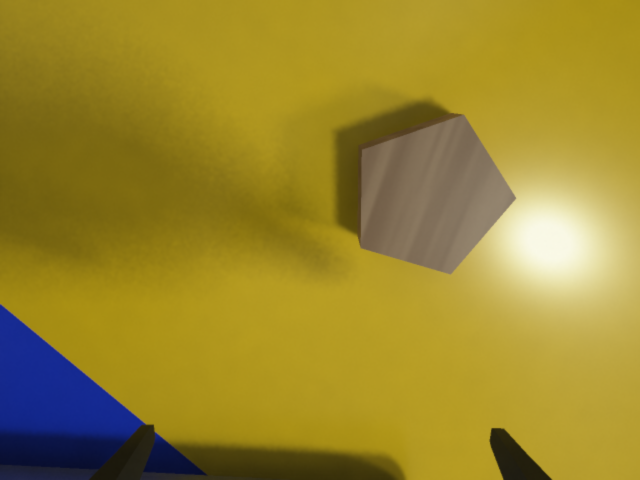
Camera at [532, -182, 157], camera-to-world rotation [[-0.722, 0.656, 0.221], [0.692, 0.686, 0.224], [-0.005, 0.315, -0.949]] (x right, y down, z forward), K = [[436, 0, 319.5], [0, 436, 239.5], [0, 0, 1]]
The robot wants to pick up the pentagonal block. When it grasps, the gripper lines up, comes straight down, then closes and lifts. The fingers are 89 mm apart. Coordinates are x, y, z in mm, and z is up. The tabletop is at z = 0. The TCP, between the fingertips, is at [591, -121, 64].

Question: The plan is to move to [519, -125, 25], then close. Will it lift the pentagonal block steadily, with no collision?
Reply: No
